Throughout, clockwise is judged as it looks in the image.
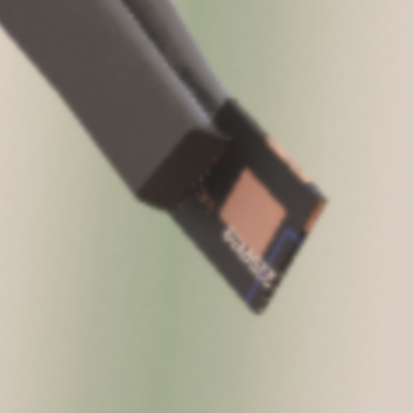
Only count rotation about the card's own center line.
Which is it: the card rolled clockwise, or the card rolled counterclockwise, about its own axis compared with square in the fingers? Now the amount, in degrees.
counterclockwise, 11.1°
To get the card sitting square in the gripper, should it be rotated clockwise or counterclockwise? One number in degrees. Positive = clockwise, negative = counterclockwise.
11.1
